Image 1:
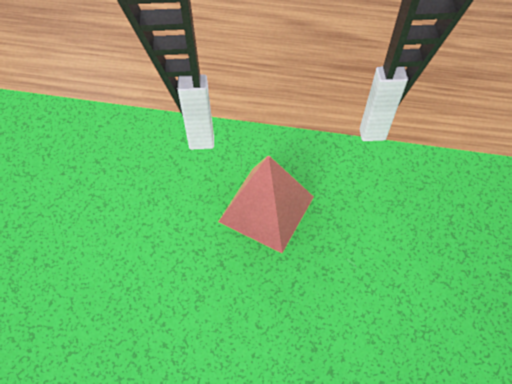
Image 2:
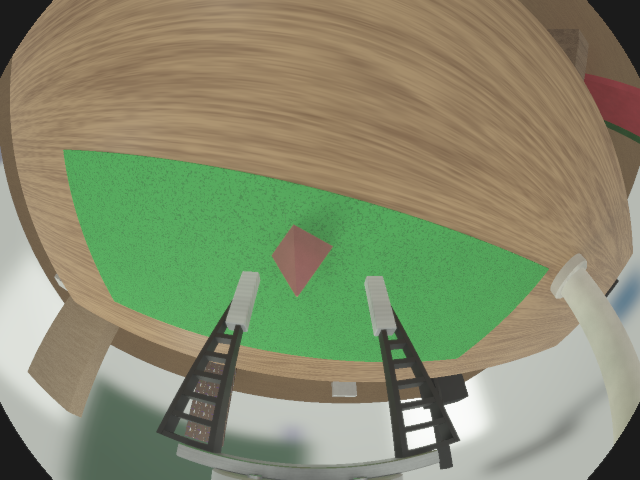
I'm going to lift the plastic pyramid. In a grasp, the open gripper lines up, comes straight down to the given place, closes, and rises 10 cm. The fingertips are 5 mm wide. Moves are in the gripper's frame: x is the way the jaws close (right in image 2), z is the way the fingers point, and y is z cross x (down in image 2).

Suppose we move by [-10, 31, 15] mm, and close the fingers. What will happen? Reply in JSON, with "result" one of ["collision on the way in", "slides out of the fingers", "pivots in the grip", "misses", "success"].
{"result": "misses"}

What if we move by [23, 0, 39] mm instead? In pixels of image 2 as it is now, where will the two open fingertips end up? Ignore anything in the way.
[300, 241] and [385, 244]

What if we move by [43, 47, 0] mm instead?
[323, 321] and [404, 319]
